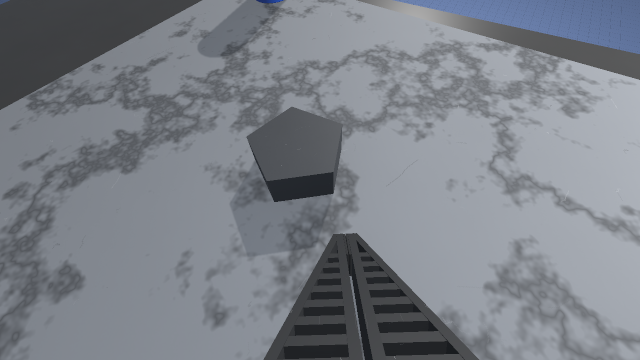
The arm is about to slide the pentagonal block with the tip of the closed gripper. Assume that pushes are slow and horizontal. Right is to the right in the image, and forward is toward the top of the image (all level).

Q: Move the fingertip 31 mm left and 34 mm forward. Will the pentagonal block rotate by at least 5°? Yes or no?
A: Yes
